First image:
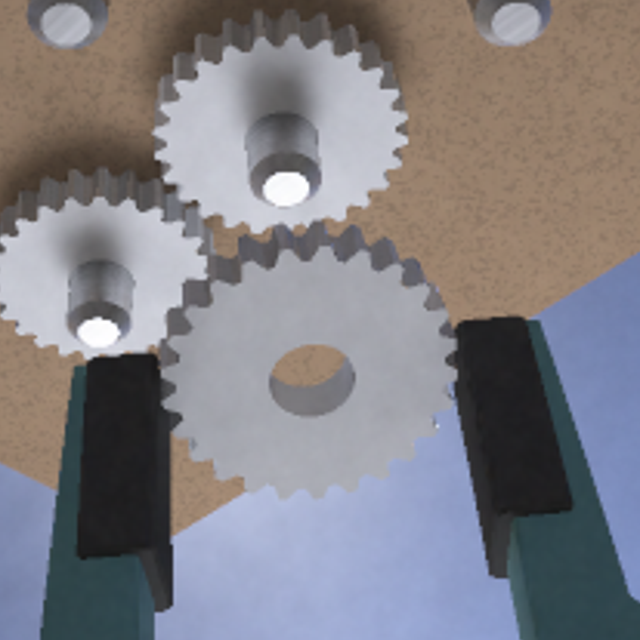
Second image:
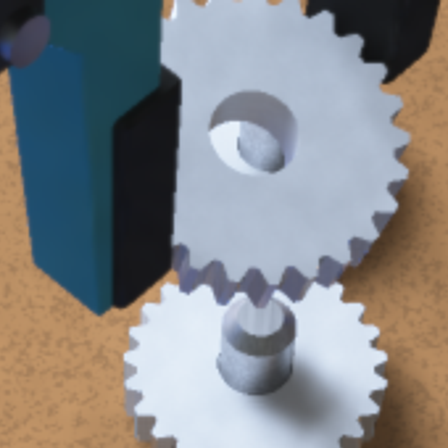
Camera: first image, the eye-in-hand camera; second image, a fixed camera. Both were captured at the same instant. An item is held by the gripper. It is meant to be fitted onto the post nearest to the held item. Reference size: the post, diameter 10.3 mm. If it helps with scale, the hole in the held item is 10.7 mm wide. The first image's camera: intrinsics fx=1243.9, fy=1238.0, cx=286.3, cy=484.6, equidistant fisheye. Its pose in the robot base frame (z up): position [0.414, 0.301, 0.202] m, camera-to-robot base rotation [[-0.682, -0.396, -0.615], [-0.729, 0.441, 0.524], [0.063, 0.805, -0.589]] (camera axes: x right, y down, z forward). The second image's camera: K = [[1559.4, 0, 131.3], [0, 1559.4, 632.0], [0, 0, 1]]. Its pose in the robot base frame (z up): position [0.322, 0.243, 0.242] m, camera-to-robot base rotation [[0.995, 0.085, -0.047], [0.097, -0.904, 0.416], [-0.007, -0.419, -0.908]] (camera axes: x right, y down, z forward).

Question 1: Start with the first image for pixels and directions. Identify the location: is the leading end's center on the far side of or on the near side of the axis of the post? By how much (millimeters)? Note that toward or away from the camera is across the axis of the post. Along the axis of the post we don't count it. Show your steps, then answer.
The first image: leading end at (305, 351), post at (286, 189)
The second image: leading end at (241, 161), post at (260, 316)
Let g be the gap along the axis, d the offset away from the first image's camera, and s the offset to the right in the first image
s ≈ 0.4 mm
In the first image it looks 21.1 mm out along the axis: 0.65 g + 0.76 d = 21.1
In the second image it looks -4.3 mm across the axis (right is positive): -0.8 d - 0.6 s = -4.3
Solving: g = 26.5 mm, d = 5.1 mm
So: Far side, 5.1 mm

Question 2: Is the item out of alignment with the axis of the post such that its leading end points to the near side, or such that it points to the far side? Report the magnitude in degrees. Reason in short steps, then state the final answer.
If it were straight, the item would be seen about 48° from end-on
It's seen about 32° from end-on
Its back end leans 48 - 32 = 16° to the near side, so its leading end points to the far side
So: Far side, 16 deg
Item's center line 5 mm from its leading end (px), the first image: (310, 372)
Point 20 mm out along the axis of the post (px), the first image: (296, 288)
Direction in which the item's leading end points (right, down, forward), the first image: [-0.11, -0.60, 0.79]
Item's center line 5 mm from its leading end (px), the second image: (250, 141)
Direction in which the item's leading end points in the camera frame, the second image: [-0.14, 0.18, 0.97]
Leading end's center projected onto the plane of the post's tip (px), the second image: (230, 296)
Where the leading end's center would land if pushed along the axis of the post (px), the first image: (291, 215)

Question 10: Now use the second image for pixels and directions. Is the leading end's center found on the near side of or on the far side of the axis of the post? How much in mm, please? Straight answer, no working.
Far side, 2.9 mm

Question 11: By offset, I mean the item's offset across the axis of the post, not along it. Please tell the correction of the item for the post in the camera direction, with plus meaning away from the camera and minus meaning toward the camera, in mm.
-2.9 mm
